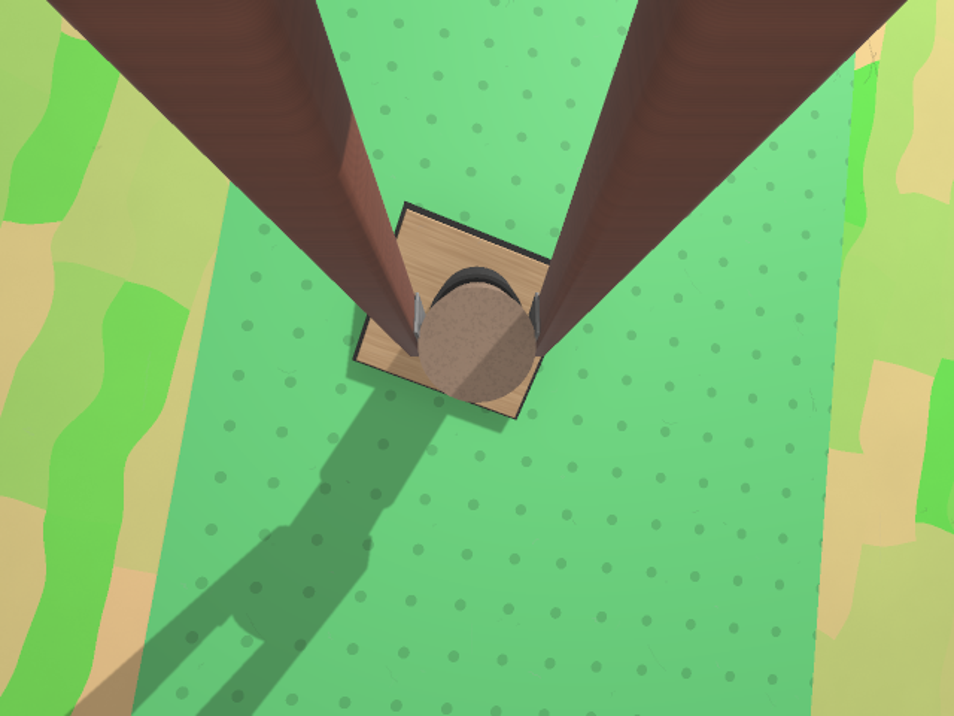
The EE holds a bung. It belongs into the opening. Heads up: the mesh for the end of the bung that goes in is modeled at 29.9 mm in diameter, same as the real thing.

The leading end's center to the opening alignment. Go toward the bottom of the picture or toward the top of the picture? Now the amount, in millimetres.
0 mm
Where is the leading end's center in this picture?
[477, 324]
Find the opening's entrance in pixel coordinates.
[476, 322]
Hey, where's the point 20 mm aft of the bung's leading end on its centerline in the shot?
[477, 335]
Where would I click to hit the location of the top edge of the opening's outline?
[476, 277]
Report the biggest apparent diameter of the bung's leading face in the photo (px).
83
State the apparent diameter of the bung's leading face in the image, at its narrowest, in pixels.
81
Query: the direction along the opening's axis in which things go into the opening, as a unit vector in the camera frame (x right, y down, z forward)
[0.00, -0.25, 0.97]
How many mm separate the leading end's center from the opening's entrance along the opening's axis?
Hard to tell when looking along the axis: roughly 0 to 5 mm. A side view would help.
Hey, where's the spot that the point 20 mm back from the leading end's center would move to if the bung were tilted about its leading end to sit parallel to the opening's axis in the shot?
[477, 336]
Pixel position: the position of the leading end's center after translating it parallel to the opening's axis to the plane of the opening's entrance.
[477, 322]
